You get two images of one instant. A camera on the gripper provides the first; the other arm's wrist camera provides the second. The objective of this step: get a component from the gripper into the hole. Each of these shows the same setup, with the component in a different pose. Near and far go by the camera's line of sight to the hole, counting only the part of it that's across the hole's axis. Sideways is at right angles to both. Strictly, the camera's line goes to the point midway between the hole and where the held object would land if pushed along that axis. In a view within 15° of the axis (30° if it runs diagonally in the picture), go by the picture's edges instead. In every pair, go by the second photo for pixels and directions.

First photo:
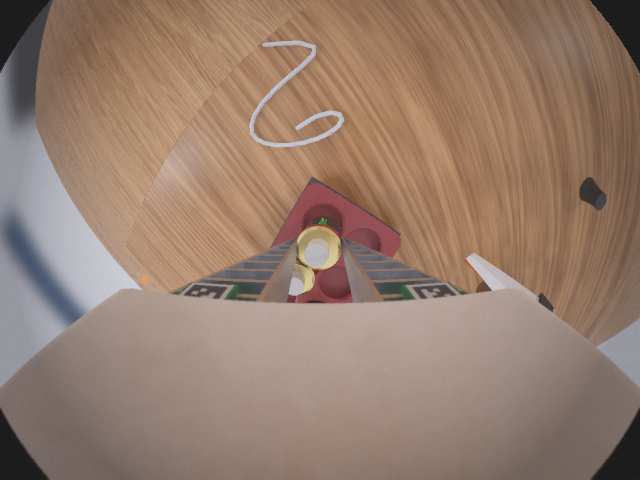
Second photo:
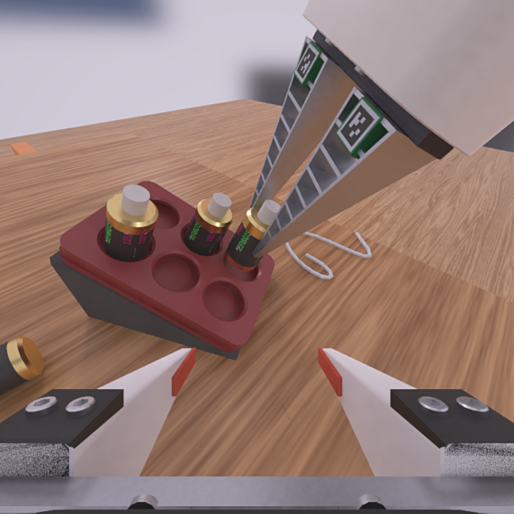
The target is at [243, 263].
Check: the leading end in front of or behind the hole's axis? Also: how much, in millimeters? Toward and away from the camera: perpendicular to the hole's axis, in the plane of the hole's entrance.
In front, 3.4 mm

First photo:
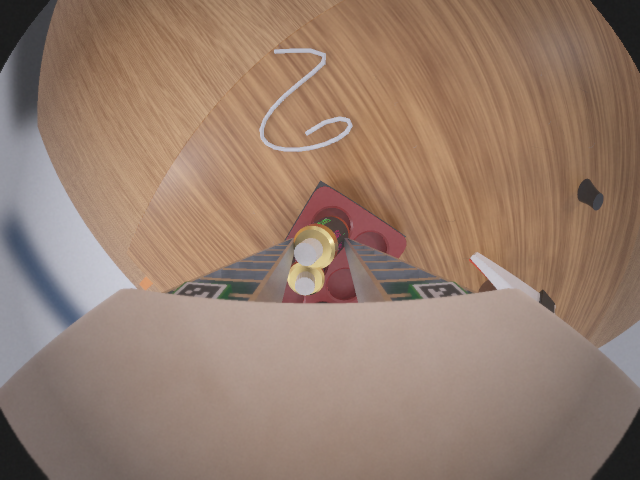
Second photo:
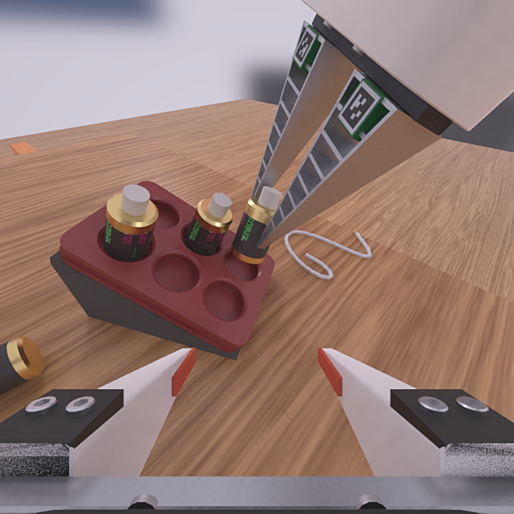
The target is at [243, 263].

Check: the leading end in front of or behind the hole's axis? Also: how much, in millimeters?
In front, 1.8 mm

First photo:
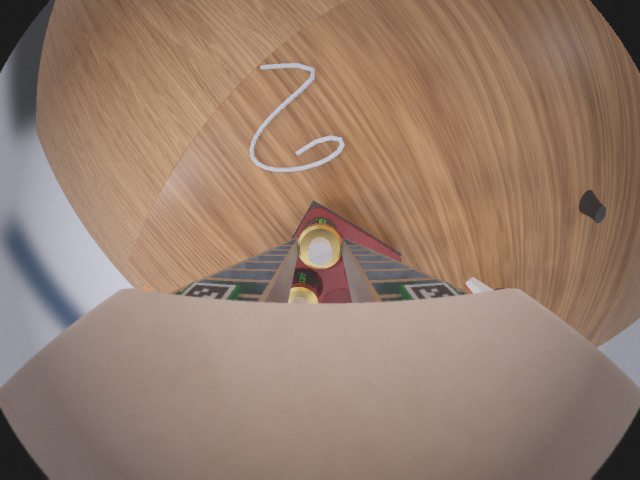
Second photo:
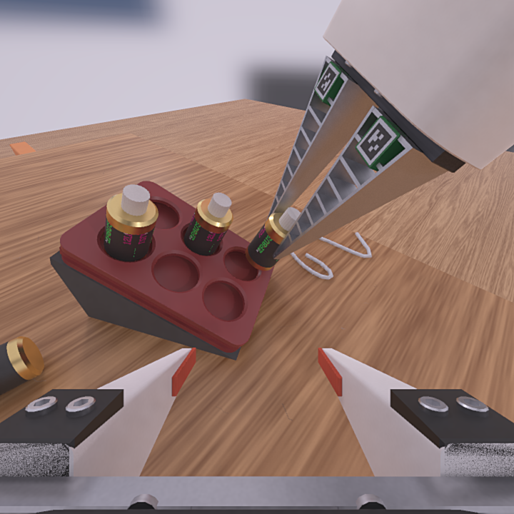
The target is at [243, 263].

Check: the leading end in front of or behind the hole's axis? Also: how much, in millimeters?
Behind, 13.7 mm
